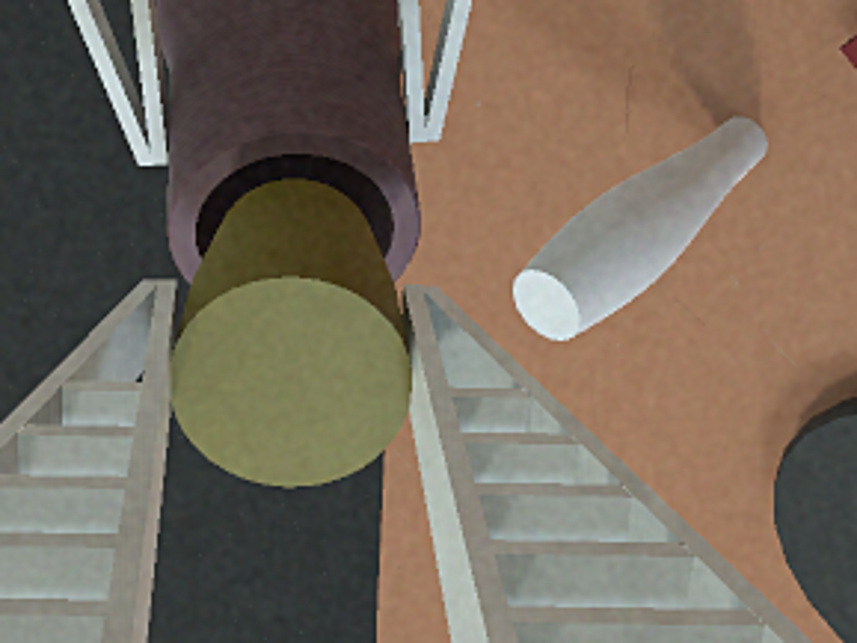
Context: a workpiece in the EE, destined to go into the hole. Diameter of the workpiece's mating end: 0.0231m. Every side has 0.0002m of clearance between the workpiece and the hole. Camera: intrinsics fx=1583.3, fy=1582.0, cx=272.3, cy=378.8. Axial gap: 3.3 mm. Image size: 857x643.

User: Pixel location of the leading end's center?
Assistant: (294, 252)
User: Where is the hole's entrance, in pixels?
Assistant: (294, 233)
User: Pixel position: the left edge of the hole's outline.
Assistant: (195, 240)
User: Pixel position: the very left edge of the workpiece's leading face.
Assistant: (216, 255)
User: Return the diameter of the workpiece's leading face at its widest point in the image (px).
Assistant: 158 px
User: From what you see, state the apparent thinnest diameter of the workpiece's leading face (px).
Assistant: 142 px
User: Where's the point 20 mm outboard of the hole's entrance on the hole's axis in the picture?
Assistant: (302, 351)
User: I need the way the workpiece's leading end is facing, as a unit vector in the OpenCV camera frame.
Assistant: [0.03, -0.51, 0.86]
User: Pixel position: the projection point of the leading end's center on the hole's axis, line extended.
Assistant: (295, 251)
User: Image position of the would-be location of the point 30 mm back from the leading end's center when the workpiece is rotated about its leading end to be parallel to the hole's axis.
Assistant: (307, 441)
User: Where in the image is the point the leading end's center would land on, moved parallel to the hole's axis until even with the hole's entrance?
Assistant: (293, 233)
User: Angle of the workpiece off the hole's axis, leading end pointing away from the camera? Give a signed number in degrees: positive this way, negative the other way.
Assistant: 15
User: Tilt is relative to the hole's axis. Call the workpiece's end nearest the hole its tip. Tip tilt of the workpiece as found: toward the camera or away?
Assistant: As found, the tip is tilted 15° away from the camera.
